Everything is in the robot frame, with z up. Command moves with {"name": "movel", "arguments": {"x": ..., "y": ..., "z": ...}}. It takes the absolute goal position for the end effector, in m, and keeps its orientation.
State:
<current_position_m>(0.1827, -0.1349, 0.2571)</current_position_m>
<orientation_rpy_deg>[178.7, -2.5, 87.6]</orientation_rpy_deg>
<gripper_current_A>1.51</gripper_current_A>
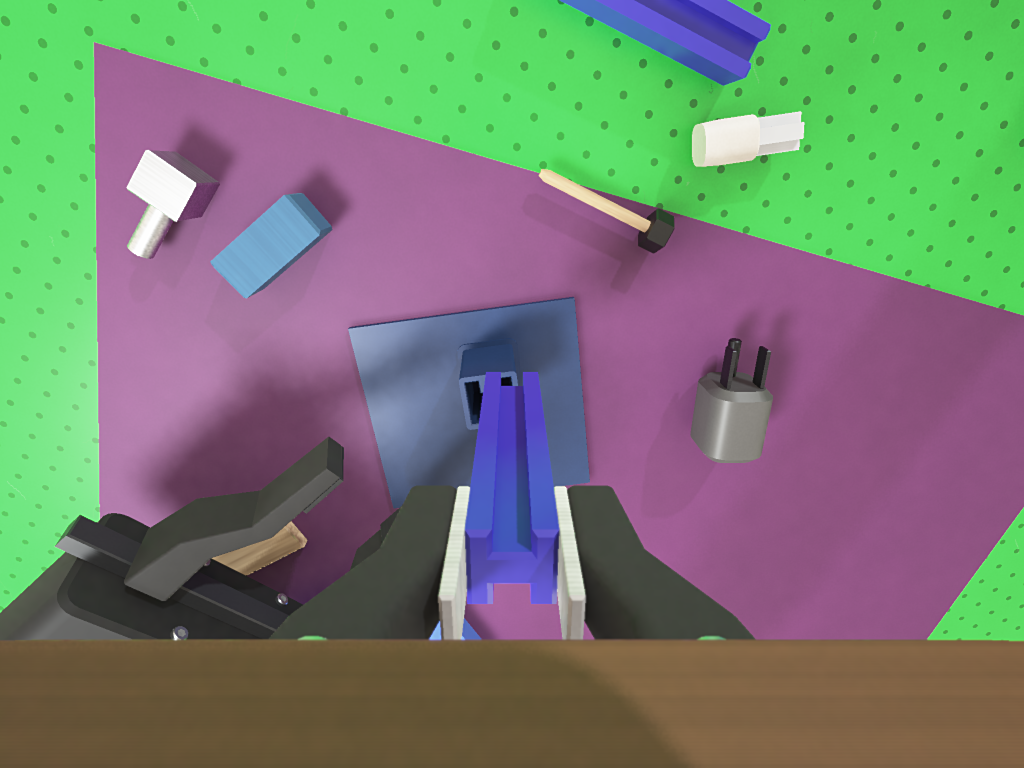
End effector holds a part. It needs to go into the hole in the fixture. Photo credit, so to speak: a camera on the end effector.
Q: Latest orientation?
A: [178.7, -2.5, 87.6]
